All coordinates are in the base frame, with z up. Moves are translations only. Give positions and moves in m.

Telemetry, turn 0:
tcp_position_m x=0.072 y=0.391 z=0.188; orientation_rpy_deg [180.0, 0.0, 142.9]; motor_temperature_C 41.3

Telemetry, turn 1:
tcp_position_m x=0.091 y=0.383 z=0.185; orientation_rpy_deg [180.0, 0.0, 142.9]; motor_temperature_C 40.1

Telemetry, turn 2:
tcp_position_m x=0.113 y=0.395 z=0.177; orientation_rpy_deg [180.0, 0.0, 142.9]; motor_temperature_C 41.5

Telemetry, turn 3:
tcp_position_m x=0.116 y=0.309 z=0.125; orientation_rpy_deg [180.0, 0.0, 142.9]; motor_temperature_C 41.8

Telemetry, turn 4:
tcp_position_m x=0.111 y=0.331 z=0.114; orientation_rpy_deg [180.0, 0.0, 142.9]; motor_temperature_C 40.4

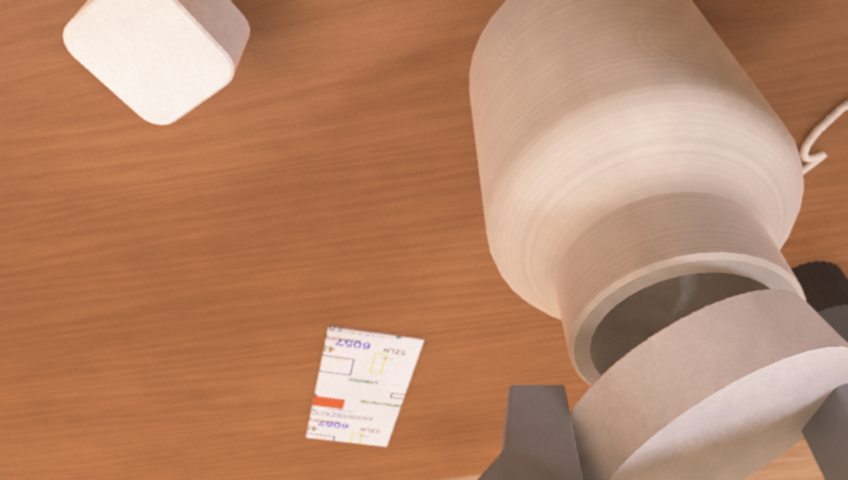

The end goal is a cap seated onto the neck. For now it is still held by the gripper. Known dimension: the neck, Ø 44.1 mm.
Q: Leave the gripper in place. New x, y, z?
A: x=0.111 y=0.331 z=0.114

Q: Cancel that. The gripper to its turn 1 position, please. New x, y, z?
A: x=0.091 y=0.383 z=0.185

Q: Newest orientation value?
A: [180.0, 0.0, 142.9]

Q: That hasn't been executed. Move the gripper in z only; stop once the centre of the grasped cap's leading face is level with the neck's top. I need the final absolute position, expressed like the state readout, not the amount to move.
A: x=0.111 y=0.331 z=0.103
